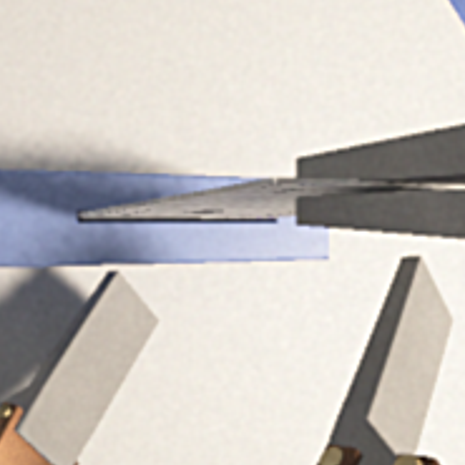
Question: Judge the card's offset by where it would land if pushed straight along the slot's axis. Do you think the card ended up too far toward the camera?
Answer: Yes
